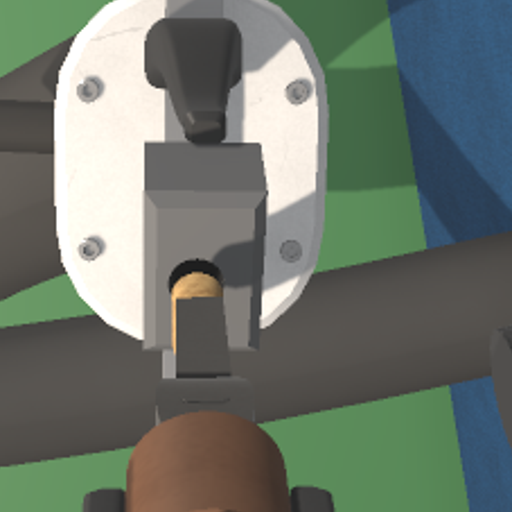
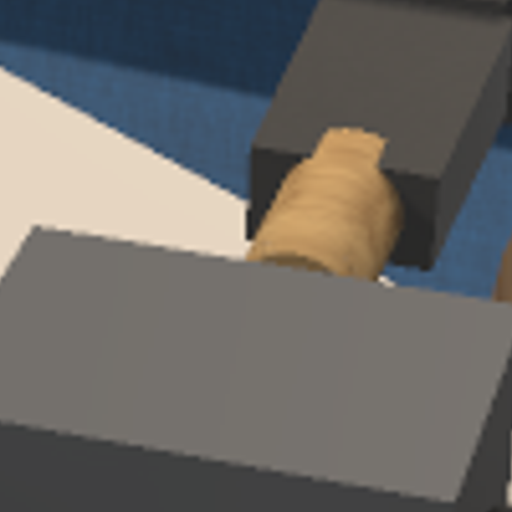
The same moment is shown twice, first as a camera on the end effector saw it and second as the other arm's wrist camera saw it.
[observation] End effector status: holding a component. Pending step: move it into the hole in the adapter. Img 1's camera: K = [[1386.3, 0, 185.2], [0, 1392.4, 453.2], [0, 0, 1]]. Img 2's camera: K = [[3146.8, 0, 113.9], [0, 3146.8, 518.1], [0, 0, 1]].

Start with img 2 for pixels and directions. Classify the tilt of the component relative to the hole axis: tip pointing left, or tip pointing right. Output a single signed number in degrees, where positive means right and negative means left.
0
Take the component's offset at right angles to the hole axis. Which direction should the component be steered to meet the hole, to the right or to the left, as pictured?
It should be steered to the right.
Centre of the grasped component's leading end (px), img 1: (197, 294)
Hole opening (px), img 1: (196, 284)
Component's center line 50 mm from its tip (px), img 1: (207, 499)
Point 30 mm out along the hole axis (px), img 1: (201, 391)
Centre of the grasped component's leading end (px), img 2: (293, 307)
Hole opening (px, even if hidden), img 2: (294, 372)
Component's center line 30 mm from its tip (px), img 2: (410, 63)
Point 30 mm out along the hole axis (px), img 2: (414, 114)
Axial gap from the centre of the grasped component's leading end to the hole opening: 6.3 mm
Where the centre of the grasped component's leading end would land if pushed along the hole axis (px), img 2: (265, 367)
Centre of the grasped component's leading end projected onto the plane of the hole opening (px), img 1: (196, 274)
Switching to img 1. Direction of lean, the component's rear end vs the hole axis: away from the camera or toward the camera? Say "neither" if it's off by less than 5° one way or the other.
neither
